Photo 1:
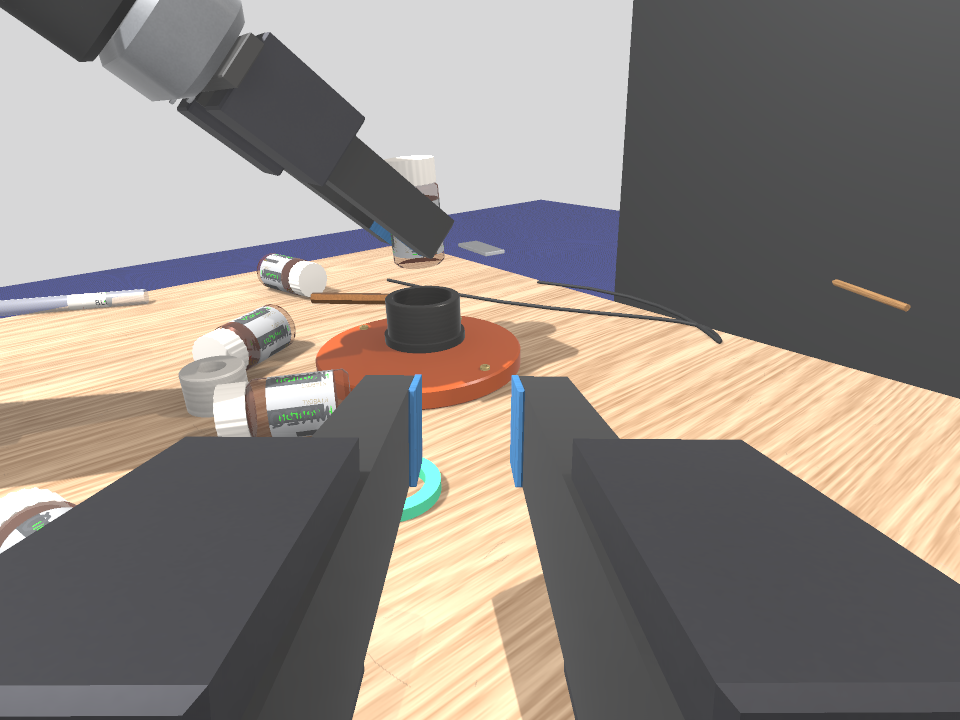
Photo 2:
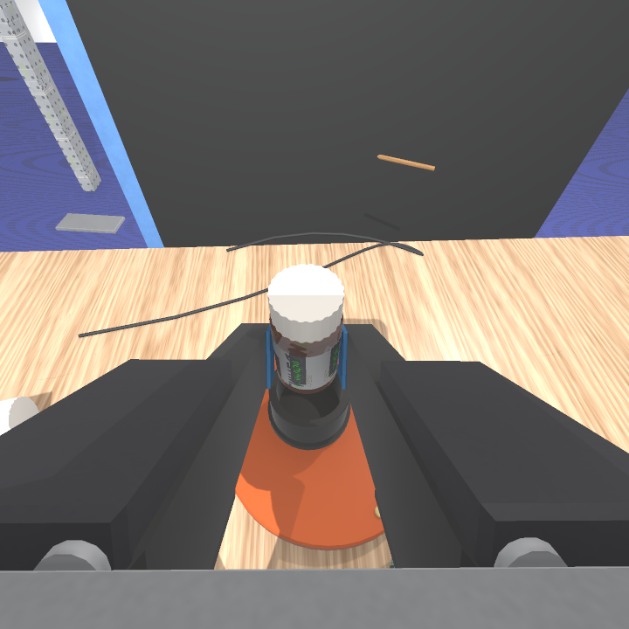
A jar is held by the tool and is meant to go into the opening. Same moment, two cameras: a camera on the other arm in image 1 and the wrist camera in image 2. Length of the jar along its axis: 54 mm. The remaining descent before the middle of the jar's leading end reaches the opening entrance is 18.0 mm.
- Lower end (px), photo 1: [419, 263]
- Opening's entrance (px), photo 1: [422, 296]
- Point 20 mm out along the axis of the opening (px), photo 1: [419, 260]
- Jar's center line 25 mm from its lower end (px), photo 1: [414, 216]
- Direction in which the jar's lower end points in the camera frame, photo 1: [0.07, 0.91, 0.41]
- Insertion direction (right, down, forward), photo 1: [0.03, 0.92, 0.40]
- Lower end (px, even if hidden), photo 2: [307, 368]
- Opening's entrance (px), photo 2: [309, 387]
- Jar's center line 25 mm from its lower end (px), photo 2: [306, 338]
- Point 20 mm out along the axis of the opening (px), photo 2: [310, 367]
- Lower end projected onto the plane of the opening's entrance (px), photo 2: [306, 386]
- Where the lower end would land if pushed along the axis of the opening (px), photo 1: [422, 295]

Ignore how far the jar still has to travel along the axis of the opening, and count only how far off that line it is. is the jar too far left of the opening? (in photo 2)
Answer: yes

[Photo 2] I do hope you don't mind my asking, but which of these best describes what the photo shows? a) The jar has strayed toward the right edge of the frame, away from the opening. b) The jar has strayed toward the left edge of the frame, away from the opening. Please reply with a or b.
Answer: b

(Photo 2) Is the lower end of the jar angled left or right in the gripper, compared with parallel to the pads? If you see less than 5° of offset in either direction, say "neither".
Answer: neither

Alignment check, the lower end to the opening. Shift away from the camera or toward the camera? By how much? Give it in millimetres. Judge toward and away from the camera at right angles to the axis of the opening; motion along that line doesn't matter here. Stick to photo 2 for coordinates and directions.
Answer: Toward, 0.6 mm

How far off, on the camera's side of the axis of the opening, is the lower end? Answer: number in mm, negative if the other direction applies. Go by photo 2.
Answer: -0.6

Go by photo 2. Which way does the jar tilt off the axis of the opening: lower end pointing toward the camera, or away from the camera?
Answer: Away

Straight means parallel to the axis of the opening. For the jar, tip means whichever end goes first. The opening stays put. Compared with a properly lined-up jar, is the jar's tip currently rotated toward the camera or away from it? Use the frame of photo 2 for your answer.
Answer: The tip is rotated 2° away from the camera.
